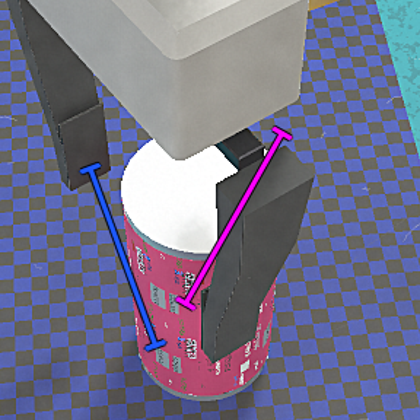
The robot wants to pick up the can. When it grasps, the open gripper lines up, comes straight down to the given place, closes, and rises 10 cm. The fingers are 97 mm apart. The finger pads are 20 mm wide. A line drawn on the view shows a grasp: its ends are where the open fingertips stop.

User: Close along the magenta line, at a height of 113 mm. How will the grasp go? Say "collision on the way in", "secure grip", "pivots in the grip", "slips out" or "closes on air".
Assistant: secure grip
